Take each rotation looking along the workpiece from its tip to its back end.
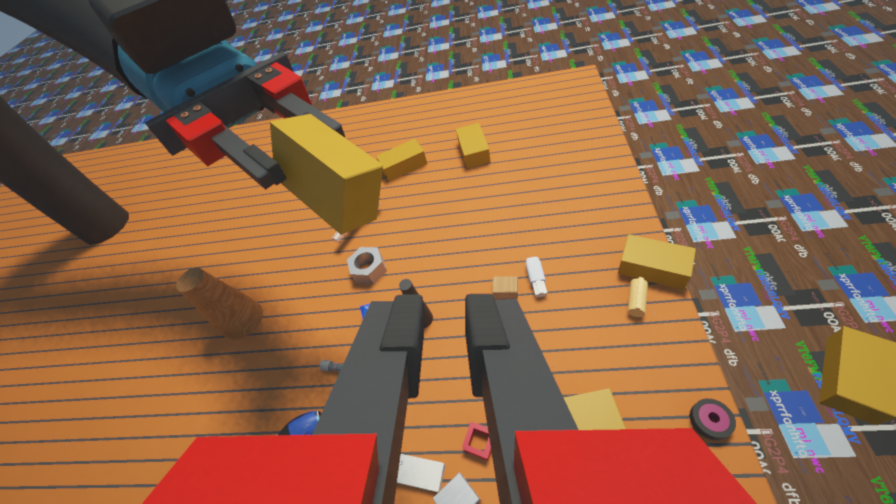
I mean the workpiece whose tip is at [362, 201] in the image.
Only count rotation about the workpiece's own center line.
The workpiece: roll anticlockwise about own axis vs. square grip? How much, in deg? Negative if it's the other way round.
-21
